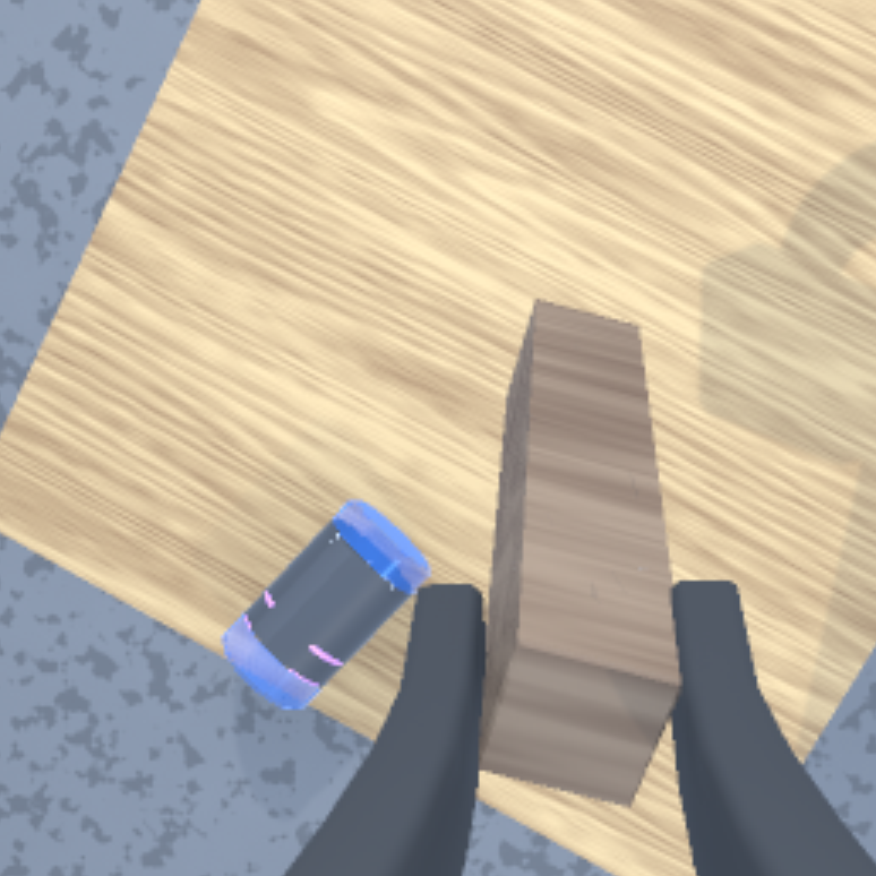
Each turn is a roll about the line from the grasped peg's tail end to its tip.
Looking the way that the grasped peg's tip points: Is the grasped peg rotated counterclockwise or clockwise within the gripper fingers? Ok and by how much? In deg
18 degrees clockwise
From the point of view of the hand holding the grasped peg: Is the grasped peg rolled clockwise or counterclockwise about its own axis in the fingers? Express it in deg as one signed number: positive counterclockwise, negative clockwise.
-18
